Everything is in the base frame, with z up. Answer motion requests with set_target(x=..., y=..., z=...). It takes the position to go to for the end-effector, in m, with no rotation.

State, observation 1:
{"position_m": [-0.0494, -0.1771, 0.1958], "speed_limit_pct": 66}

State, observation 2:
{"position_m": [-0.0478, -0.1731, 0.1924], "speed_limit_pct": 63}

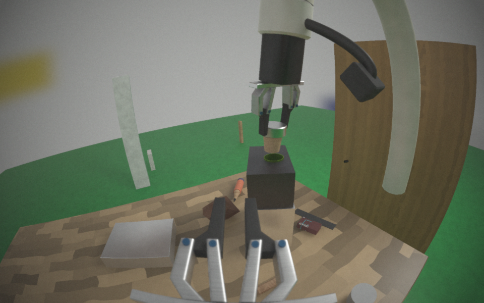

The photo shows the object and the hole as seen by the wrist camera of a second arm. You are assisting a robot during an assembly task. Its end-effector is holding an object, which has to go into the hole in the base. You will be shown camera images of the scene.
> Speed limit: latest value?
63%
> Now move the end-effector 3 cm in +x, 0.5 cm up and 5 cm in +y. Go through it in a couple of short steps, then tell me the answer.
Now at [-0.0478, -0.1731, 0.1924]
Move by [0.0300, 0.0500, 0.0050]
x: -0.0478 + 0.0300 = -0.0178
y: -0.1731 + 0.0500 = -0.1231
z: 0.1924 + 0.0050 = 0.1974
So: set_target(x=-0.0178, y=-0.1231, z=0.1974)
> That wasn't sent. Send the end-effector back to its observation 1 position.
set_target(x=-0.0494, y=-0.1771, z=0.1958)
